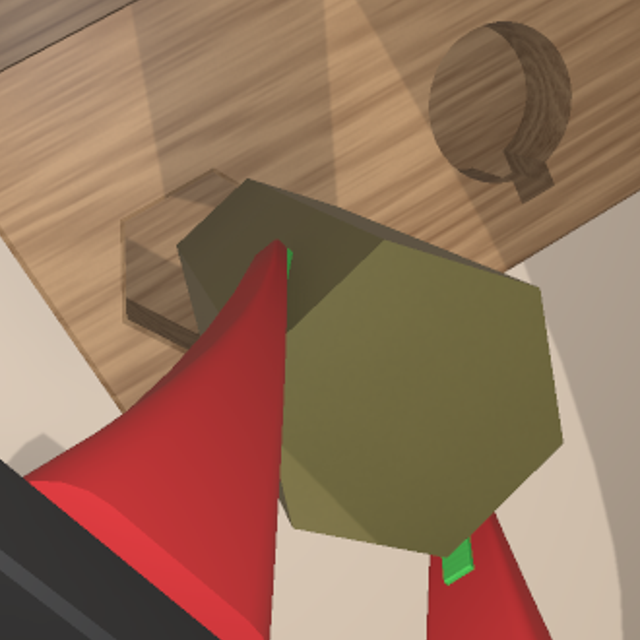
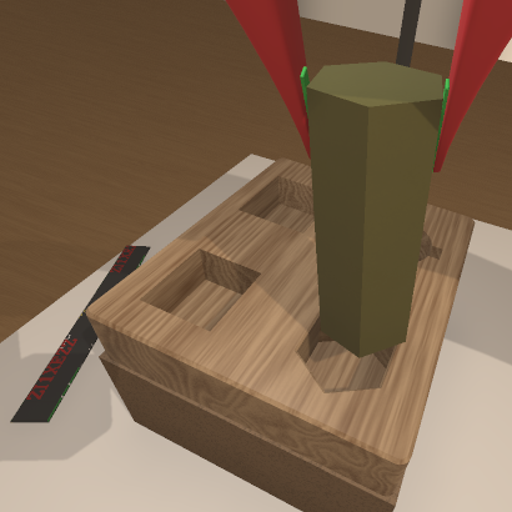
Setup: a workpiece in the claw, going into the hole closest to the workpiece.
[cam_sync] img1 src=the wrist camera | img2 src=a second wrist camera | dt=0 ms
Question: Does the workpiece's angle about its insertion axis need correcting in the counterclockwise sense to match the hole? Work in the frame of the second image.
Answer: No.

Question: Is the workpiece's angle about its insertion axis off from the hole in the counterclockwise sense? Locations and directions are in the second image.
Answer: Yes.

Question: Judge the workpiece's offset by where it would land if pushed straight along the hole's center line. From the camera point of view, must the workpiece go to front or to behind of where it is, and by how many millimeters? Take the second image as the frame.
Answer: To front, 8.7 mm

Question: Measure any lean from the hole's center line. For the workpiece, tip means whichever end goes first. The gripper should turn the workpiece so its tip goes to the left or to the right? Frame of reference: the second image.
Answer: So the tip goes to the left.

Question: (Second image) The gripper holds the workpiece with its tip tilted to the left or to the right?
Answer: The tip is tilted to the right.

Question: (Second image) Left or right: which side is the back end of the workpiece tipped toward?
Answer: Left

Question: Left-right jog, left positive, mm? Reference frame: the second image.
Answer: 5.7 mm

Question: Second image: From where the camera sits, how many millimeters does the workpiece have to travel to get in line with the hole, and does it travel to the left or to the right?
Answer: 5.7 mm, to the left
